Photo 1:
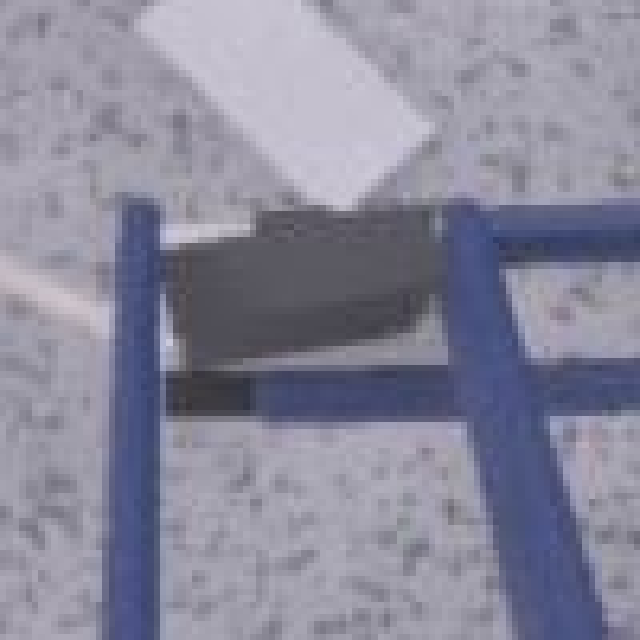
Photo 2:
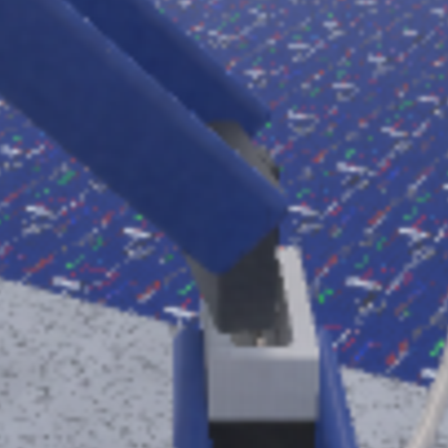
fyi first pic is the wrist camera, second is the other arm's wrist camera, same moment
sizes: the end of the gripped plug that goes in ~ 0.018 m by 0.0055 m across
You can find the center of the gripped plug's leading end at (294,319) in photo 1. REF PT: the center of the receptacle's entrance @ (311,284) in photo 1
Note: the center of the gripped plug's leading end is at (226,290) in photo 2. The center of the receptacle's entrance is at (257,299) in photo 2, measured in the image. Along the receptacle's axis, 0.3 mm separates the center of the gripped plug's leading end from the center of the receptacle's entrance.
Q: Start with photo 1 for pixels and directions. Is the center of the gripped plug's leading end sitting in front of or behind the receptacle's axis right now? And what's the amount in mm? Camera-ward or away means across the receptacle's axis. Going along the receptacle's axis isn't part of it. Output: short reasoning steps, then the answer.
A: Photo 1: leading end at (294,319), receptacle at (311,284)
Photo 2: leading end at (226,290), receptacle at (257,299)
Let g be the gap along the axis, d the offset away from photo 1's camera, and s the offset to the right in photo 1
s ≈ -0.6 mm
In photo 1 it looks -2.9 mm out along the axis: 0.3 g + 0.95 d + 0.01 s = -2.9
In photo 2 it looks 0.8 mm out along the axis: 0.88 g - 0.07 d - 0.47 s = 0.8
Solving: g = 0.3 mm, d = -3.2 mm
Answer: in front, 3.2 mm
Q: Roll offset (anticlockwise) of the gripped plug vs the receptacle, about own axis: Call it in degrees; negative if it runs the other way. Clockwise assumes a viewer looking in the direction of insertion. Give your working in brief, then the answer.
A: Across its leading end, its midline runs from (177,340) to (410,298)
Matched to the receptacle, that would run from (175,321) to (413,317)
So it's rolled about 10° anticlockwise
Answer: +10
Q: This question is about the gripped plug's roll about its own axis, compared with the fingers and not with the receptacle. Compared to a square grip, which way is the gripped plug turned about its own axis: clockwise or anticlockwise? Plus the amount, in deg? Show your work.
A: Across its leading end, its midline runs from (177,340) to (410,298)
Square in the fingers, that would run from (175,321) to (413,317)
So it's rolled about 10° anticlockwise
Answer: anticlockwise, 10°
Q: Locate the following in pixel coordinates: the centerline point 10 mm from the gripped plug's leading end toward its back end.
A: (300,281)
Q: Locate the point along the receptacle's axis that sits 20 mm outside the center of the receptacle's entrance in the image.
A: (330,197)
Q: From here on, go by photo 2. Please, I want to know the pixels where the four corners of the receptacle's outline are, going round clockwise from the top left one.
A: (223,257), (279,257), (294,345), (231,346)
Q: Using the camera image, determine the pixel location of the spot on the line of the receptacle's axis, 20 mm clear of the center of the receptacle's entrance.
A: (263,106)
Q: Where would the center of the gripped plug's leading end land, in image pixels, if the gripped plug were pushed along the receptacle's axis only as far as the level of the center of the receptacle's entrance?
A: (226,292)
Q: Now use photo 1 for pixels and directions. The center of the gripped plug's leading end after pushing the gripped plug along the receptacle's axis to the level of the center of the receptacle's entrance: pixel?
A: (294,320)
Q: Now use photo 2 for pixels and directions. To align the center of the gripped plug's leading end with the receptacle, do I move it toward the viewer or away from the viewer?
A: toward
